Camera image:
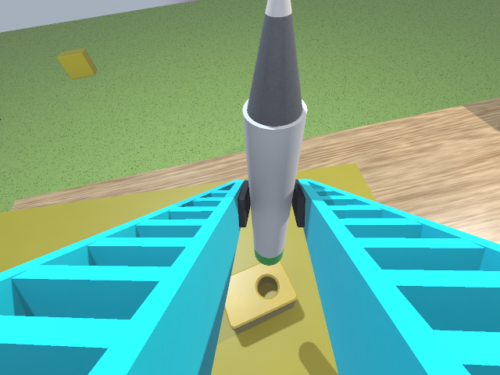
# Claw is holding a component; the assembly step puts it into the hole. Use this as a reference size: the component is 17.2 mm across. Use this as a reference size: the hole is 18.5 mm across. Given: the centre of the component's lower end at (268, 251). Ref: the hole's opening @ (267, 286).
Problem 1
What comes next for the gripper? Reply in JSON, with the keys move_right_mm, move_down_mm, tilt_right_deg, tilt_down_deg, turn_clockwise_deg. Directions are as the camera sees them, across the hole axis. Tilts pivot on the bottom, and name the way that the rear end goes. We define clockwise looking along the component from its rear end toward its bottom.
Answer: {"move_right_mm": -2.5, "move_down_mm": -2.6, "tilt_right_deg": -2, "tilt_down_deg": -1, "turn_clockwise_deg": 0}
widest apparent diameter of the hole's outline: 22 px
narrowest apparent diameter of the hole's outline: 21 px
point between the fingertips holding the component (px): (270, 191)
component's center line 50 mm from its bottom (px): (270, 208)
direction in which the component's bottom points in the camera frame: [0.05, 0.60, 0.80]
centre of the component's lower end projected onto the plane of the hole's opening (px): (270, 289)
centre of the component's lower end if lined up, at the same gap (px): (264, 247)
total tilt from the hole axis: 2°
